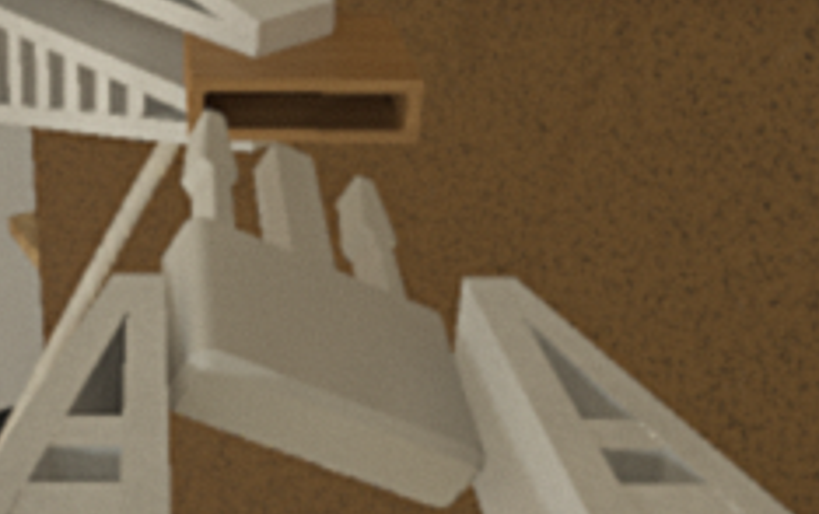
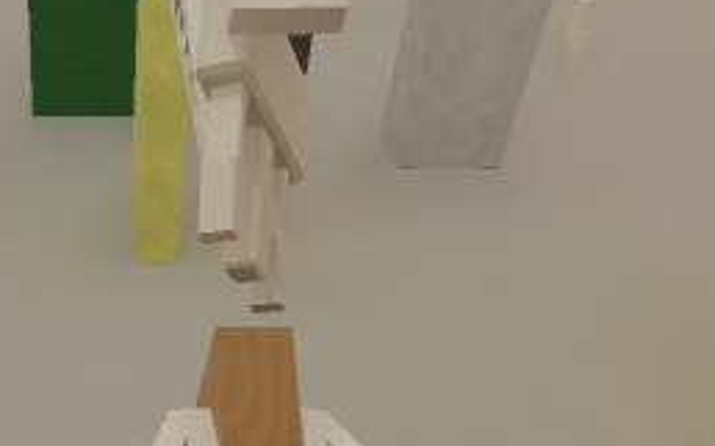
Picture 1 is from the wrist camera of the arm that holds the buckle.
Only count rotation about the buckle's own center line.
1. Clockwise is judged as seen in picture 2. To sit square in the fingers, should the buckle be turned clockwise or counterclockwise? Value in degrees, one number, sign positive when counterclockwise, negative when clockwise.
-26
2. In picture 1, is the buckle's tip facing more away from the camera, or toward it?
Away
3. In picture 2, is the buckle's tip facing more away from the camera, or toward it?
Toward
